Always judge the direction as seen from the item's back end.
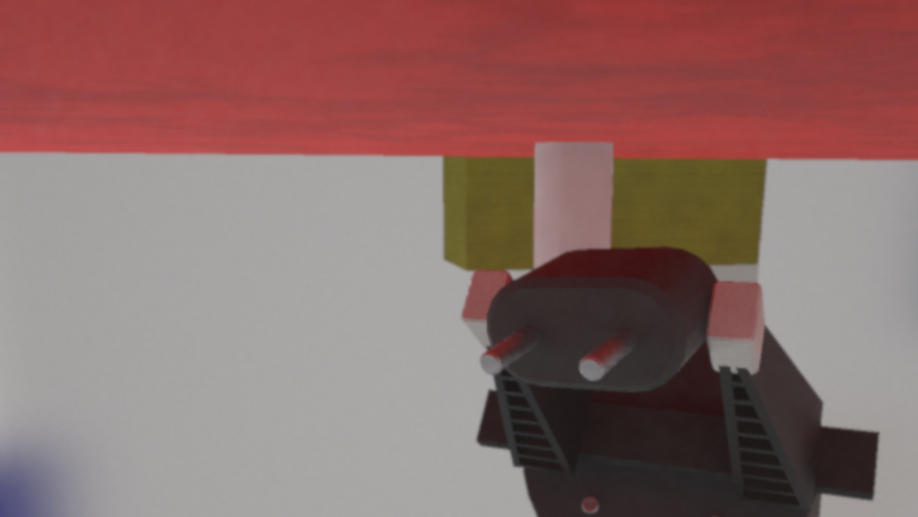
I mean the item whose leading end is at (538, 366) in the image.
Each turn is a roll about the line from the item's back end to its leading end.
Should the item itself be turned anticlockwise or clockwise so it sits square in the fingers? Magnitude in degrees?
5 deg anticlockwise
